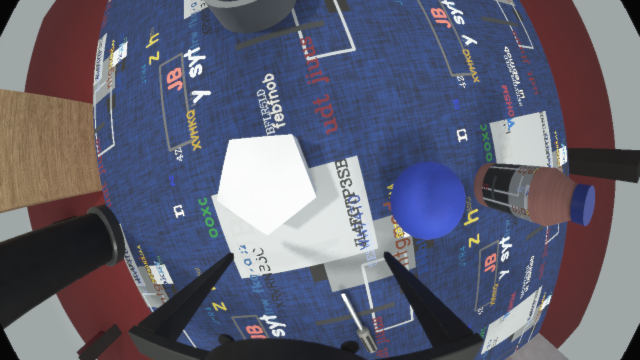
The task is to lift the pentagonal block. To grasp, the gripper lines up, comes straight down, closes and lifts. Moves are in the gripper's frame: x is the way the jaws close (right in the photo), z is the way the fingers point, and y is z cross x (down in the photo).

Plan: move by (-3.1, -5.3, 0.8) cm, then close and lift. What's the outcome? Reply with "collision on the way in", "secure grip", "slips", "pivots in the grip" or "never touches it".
never touches it
